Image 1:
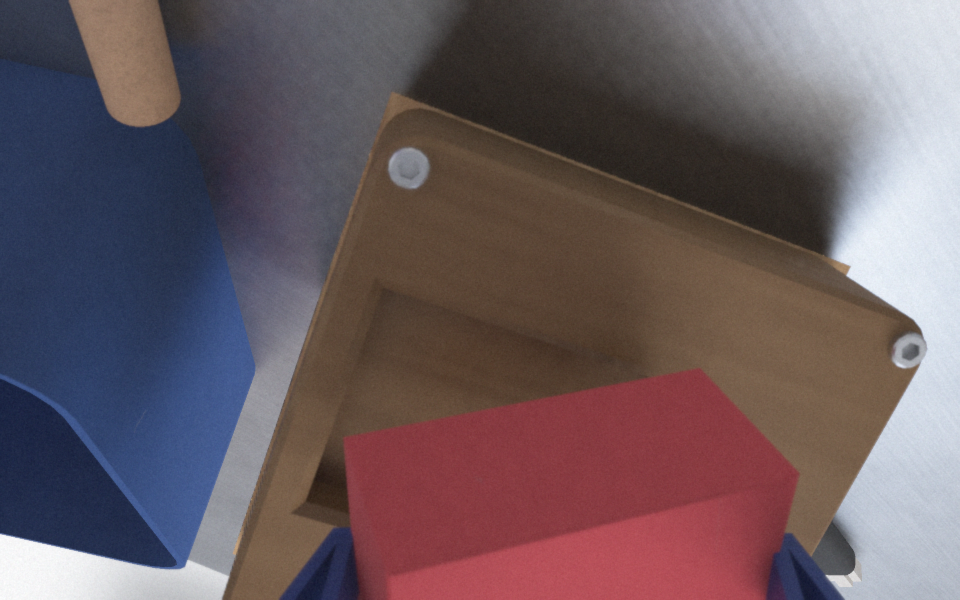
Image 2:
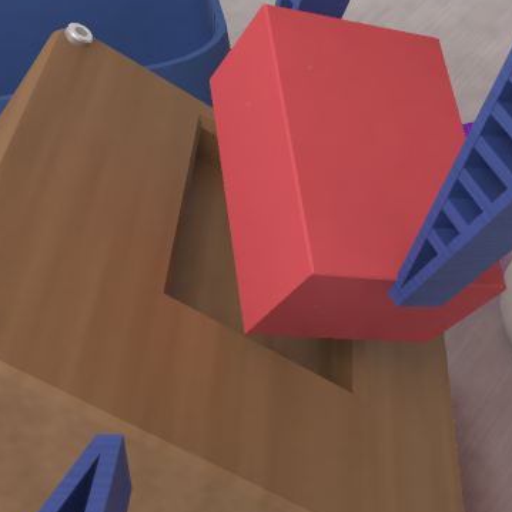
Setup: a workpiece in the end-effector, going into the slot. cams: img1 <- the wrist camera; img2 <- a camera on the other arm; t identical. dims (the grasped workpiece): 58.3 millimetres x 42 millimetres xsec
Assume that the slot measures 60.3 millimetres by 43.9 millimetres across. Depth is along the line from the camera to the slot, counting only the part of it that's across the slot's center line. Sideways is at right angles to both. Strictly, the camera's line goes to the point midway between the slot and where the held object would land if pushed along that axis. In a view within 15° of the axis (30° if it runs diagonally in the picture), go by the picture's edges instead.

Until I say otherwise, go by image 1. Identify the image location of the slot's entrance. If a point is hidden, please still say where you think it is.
(502, 453)
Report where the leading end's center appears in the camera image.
(526, 501)
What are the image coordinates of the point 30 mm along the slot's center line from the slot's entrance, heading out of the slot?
(520, 550)
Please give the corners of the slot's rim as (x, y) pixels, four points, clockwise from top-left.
(383, 290), (702, 398), (605, 593), (303, 507)
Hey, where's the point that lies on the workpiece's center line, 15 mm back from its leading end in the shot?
(561, 567)
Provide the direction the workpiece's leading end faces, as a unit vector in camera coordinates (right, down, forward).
[-0.32, -0.49, 0.81]
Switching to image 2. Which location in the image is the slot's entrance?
(276, 244)
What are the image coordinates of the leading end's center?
(315, 209)
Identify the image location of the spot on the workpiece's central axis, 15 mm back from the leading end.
(350, 174)
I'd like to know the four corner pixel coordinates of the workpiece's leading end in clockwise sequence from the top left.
(210, 82), (372, 108), (424, 341), (245, 333)
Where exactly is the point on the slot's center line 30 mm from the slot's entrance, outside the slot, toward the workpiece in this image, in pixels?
(358, 153)
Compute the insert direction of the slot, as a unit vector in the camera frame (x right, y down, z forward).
[-0.56, 0.66, 0.50]
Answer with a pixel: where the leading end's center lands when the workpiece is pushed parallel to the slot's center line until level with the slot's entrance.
(275, 253)
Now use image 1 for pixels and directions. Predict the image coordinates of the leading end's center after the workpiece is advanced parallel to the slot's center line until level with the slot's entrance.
(516, 457)
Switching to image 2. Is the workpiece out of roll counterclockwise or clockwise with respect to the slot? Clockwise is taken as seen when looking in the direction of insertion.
Counterclockwise
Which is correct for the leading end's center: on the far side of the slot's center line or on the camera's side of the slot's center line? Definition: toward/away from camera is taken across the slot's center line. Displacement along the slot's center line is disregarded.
Camera's side
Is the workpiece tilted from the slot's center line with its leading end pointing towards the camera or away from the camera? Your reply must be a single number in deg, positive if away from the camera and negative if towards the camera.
18
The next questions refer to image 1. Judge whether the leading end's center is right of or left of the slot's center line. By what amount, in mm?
2.4 mm right
